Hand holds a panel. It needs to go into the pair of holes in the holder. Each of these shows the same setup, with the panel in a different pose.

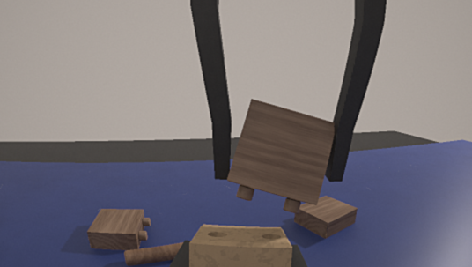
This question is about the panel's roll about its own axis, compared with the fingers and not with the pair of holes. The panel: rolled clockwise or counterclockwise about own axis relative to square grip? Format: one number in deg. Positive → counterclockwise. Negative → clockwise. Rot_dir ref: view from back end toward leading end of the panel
-2
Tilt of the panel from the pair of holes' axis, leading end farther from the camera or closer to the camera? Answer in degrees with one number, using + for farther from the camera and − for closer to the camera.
-6
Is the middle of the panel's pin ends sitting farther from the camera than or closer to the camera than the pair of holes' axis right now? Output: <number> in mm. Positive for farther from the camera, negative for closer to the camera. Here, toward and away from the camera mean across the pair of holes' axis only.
15.7
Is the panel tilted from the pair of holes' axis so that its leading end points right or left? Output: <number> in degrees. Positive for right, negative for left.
-14
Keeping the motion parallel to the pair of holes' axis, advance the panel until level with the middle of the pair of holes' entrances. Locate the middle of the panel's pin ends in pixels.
(265, 228)
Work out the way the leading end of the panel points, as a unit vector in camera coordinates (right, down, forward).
[-0.28, 0.94, -0.21]
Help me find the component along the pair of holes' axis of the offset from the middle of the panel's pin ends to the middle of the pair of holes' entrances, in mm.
12.7 mm

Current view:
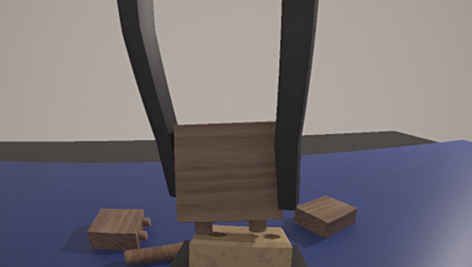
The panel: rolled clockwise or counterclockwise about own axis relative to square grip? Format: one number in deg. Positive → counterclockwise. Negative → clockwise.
25
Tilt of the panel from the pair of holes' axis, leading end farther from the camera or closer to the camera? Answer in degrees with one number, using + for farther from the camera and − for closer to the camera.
-1
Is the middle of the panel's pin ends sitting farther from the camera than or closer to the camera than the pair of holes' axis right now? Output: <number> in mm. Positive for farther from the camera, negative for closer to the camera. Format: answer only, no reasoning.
0.1
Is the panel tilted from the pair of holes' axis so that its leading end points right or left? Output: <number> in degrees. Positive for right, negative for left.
5
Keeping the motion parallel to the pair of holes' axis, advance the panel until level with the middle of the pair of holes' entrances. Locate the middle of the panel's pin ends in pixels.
(230, 235)
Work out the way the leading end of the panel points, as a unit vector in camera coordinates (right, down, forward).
[0.04, 0.99, -0.15]
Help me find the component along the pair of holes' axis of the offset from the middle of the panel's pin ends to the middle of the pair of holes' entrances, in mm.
1.5 mm

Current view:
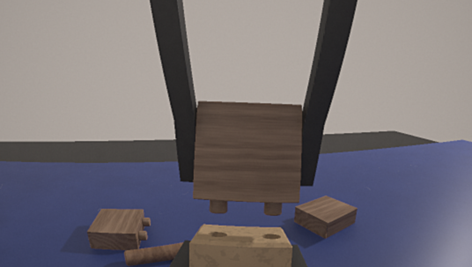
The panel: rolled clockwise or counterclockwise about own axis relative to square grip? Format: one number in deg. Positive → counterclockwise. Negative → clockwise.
0
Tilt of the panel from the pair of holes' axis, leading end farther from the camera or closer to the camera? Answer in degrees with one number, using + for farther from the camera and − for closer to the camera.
0
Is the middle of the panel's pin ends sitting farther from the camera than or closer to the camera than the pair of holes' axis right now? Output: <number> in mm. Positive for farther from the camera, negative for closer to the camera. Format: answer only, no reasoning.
0.0
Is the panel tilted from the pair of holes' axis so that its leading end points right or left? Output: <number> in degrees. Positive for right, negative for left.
0
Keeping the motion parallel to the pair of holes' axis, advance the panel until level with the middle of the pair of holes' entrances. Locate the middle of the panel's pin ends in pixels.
(244, 235)
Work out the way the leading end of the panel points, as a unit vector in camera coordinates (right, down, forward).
[-0.04, 0.99, -0.14]
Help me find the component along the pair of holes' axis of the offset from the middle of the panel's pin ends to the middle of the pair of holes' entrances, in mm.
11.0 mm

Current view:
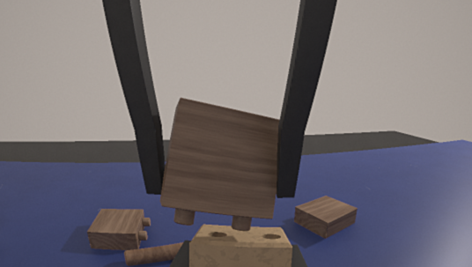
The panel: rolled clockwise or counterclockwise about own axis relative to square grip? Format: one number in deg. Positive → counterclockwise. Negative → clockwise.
20
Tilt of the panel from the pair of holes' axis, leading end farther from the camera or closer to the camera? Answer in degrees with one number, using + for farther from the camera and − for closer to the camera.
-5
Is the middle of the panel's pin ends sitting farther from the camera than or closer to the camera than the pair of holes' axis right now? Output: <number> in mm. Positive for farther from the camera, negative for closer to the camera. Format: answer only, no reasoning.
-11.0
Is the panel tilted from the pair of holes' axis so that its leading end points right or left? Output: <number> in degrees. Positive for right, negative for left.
-6
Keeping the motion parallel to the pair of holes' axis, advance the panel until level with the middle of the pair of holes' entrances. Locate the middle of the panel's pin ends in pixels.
(212, 241)
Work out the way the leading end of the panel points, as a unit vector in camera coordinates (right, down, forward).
[-0.14, 0.96, -0.23]
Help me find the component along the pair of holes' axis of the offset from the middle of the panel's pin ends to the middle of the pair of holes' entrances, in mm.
6.5 mm
